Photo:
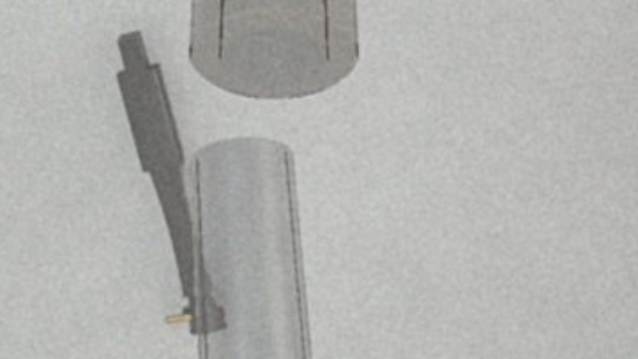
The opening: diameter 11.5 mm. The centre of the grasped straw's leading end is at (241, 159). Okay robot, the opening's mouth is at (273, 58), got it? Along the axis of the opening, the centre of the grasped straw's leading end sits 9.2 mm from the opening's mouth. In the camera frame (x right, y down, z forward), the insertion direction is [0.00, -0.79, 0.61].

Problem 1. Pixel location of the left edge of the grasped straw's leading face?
(189, 163)
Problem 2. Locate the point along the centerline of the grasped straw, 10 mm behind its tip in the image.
(248, 252)
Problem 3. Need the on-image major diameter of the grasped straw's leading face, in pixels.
103
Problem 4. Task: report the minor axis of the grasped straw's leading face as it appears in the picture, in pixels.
44
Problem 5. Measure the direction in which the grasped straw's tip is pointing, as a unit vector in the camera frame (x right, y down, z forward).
[-0.08, -0.82, 0.57]
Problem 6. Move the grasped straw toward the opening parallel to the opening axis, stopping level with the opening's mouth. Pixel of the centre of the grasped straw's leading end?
(242, 82)
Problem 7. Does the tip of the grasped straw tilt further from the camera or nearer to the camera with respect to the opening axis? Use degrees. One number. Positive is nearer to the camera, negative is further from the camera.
+3
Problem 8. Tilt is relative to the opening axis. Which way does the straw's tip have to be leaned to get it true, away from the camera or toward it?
Away
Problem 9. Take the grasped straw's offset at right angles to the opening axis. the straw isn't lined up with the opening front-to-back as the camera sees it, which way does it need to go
forward, toward the camera
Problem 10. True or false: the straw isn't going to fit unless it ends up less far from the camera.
True
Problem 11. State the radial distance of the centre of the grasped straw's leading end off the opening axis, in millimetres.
6
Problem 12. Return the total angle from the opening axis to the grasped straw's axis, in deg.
5
